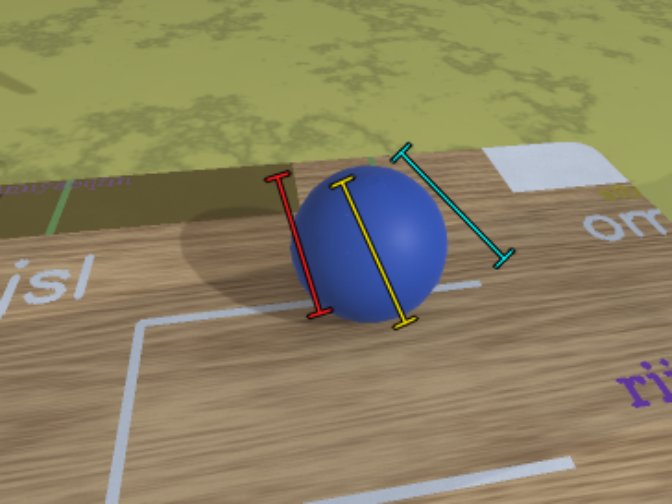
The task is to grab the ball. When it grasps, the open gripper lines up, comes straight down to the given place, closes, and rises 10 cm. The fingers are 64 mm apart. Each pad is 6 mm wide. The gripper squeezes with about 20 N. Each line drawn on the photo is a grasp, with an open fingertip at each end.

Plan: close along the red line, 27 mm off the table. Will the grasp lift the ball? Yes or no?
No
